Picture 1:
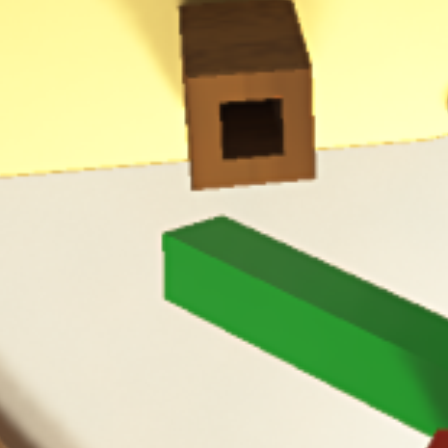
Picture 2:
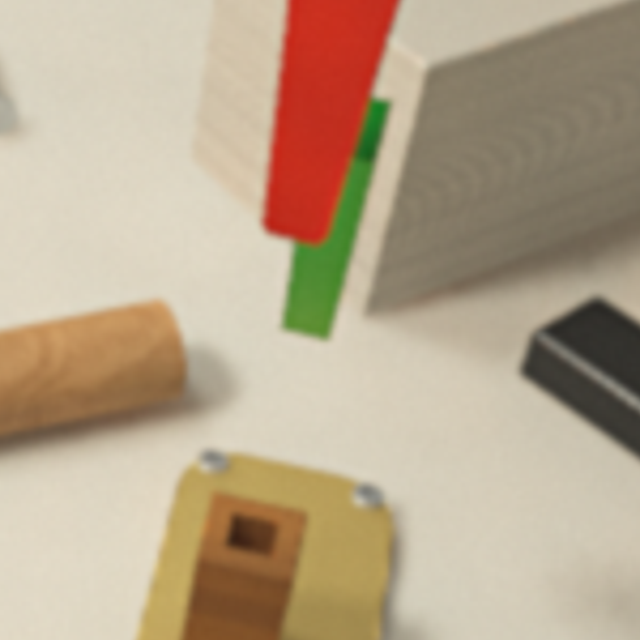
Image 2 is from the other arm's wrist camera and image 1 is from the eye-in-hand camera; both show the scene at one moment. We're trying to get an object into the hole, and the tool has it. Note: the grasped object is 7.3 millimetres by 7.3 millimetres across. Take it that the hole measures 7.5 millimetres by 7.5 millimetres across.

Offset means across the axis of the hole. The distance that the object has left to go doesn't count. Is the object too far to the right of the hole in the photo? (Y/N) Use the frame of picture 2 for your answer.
Y
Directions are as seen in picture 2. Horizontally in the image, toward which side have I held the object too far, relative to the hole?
The right.
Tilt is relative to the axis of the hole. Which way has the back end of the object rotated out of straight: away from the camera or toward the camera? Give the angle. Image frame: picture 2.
Toward the camera, 32.5°
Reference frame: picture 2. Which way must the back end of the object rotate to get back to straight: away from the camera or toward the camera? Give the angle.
Away from the camera, 32.5°
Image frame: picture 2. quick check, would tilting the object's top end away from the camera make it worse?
no
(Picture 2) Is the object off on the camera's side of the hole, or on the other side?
the other side
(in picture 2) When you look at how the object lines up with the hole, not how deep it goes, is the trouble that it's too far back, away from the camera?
Yes
